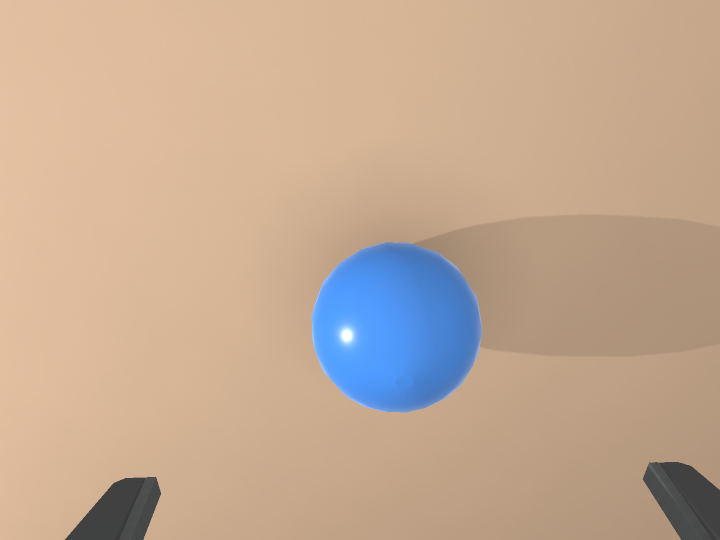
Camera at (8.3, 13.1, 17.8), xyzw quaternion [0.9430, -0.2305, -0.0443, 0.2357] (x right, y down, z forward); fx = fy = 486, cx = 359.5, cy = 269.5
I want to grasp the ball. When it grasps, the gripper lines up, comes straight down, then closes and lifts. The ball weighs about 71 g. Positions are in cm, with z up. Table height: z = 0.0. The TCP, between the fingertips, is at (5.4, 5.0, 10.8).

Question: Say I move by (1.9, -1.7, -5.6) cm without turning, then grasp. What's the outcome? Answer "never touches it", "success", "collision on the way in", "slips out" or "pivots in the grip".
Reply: slips out

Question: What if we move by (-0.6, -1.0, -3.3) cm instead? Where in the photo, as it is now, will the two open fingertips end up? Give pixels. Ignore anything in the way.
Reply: (205, 411) and (566, 401)

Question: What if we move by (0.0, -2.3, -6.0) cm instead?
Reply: (263, 373) and (563, 365)
